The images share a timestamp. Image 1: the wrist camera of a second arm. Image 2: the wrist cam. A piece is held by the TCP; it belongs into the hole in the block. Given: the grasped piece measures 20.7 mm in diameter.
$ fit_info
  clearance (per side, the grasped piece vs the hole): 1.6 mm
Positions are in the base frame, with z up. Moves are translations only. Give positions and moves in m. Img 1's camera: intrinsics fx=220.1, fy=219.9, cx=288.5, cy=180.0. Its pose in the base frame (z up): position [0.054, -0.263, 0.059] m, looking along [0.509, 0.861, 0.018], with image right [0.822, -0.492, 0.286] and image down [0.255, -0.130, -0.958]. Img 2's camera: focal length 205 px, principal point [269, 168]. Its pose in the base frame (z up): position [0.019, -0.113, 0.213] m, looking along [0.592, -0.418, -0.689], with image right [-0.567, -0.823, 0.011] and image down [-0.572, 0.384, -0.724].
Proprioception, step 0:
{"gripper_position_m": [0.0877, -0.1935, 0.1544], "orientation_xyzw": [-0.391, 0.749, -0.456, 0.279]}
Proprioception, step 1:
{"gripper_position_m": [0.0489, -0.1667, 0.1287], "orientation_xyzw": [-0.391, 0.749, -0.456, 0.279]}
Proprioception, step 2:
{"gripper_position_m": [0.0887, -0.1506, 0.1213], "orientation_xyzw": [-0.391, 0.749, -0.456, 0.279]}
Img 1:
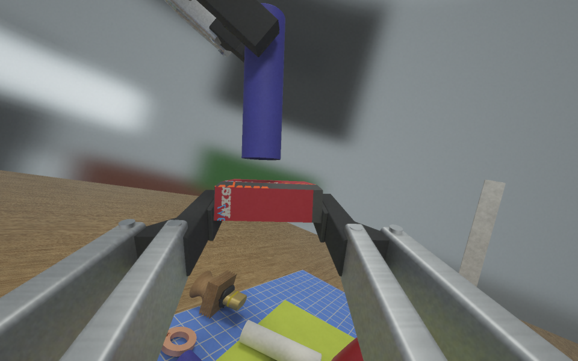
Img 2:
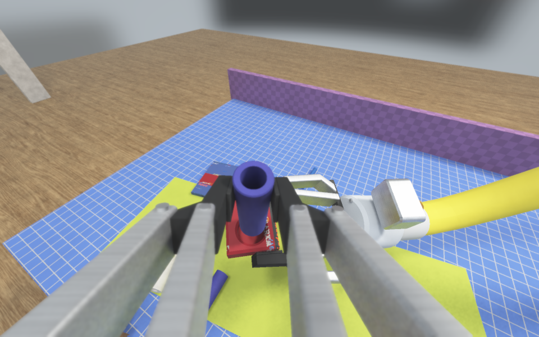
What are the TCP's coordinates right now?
[0.0887, -0.1506, 0.1213]

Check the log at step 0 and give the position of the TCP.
[0.0877, -0.1935, 0.1544]

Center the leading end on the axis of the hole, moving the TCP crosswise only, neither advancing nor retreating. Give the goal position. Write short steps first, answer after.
Now at [0.0887, -0.1506, 0.1213]
Move by [-0.0006, 0.0011, -0.0003]
x: 0.0887 - 0.0006 = 0.0881
y: -0.1506 + 0.0011 = -0.1495
z: 0.1213 - 0.0003 = 0.1210
Answer: [0.0881, -0.1495, 0.1210]

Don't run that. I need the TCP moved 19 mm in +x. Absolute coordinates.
[0.1077, -0.1506, 0.1213]
